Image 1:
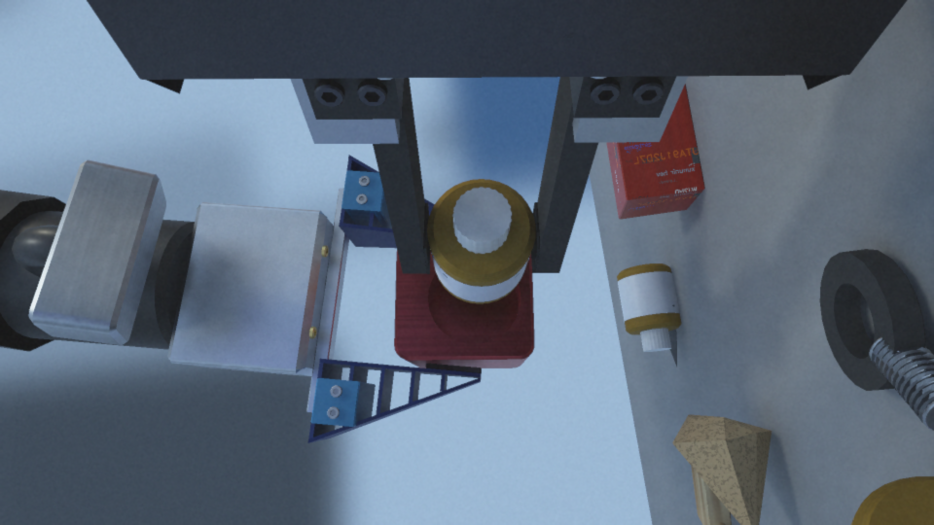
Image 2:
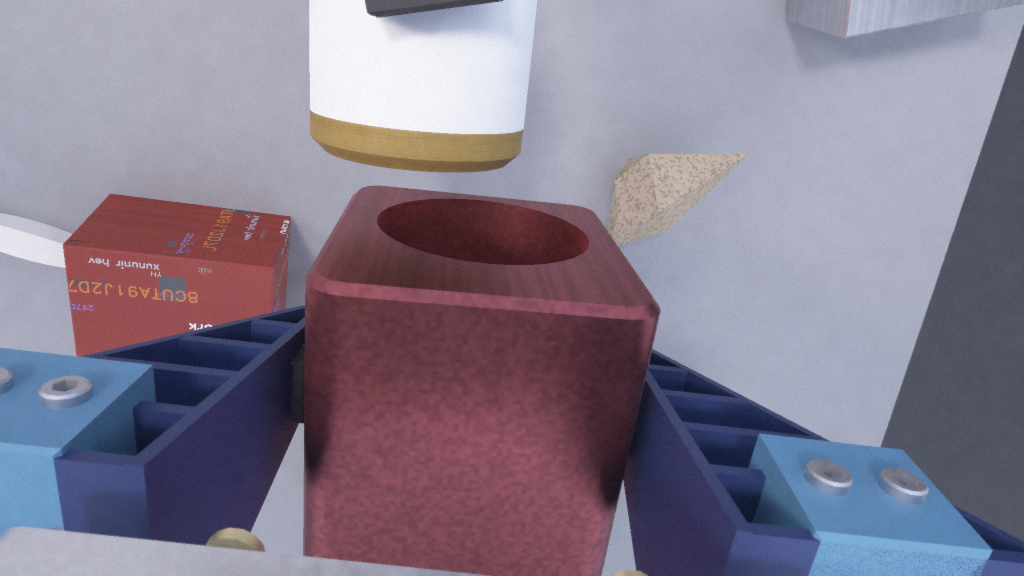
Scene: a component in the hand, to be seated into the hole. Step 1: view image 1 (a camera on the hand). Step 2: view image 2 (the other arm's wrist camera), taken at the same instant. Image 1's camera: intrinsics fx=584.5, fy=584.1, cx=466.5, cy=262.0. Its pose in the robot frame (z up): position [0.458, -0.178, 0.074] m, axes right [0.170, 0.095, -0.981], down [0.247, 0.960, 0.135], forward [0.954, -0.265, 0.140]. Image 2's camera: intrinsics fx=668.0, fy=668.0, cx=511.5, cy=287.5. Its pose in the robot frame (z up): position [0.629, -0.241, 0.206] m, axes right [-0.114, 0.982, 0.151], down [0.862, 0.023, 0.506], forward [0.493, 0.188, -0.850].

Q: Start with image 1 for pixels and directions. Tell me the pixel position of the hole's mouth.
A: [474, 297]
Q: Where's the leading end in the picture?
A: [479, 260]
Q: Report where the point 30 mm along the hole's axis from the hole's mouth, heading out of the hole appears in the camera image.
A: [472, 281]
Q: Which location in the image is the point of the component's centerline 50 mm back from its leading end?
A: [482, 216]
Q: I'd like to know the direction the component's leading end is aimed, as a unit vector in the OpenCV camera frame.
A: [0.01, 0.25, 0.97]
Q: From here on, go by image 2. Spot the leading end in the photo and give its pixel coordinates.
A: [417, 153]
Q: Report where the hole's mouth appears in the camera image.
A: [484, 227]
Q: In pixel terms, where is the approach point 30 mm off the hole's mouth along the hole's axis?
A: [505, 38]
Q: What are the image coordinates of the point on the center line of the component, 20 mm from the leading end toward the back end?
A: [424, 22]
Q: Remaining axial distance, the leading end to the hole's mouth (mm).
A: 10.7 mm
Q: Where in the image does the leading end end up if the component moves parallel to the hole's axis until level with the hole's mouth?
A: [413, 216]
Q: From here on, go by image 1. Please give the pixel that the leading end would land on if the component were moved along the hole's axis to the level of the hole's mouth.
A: [479, 266]
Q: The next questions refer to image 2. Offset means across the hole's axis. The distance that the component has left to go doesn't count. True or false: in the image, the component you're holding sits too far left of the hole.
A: True
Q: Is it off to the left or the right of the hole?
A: left
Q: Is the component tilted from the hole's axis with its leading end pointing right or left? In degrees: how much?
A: right, 1 deg
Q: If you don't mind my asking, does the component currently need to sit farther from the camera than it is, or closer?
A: closer
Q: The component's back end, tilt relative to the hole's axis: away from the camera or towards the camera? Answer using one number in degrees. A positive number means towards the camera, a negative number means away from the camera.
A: -2
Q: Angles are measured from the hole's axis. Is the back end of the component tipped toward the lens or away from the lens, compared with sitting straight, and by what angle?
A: Away from the lens, 2°
